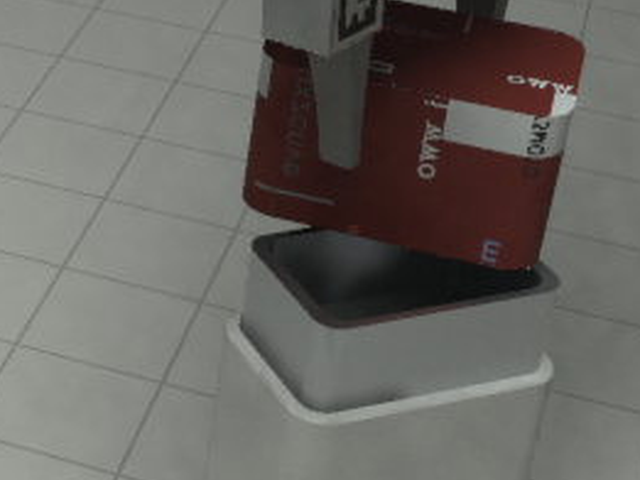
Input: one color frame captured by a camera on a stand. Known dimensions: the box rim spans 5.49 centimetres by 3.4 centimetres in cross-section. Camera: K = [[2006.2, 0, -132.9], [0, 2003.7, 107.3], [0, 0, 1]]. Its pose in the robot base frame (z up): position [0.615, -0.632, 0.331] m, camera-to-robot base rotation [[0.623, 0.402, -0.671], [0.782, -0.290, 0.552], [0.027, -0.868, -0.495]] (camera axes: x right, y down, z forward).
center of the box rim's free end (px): (404, 262)
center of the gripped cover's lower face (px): (397, 195)
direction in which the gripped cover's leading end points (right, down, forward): [-0.03, 0.87, 0.50]
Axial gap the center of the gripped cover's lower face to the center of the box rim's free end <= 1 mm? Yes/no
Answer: no
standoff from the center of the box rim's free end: 4.8 mm
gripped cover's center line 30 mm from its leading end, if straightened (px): (420, 69)
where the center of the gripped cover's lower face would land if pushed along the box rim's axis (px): (393, 215)
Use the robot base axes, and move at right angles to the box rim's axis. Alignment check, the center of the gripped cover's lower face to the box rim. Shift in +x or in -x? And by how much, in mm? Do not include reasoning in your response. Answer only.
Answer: +x, 12.7 mm
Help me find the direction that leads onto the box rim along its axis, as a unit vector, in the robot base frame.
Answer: [0.00, 0.00, -1.00]
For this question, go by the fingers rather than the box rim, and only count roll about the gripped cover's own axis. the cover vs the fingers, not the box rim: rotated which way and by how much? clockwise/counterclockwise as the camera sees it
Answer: counterclockwise, 24°
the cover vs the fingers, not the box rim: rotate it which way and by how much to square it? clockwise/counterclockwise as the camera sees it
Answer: clockwise, 24°
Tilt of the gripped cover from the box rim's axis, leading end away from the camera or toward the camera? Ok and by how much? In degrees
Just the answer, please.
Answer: 0 degrees
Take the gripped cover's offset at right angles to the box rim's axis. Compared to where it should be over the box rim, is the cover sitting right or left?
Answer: left
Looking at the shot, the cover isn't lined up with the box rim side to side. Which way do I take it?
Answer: Right
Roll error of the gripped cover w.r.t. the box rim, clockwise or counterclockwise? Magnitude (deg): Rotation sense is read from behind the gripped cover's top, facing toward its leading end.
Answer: clockwise, 40 degrees
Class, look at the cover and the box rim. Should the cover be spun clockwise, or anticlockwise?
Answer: anticlockwise
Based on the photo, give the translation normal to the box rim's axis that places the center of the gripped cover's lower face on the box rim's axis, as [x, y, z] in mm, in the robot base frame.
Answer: [12.7, -12.5, 0.0]
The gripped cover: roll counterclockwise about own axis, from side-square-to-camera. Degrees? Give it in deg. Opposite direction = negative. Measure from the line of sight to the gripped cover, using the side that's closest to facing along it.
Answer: -4
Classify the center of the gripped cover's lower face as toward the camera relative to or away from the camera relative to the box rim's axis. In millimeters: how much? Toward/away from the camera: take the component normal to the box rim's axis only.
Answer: away, 17.4 mm
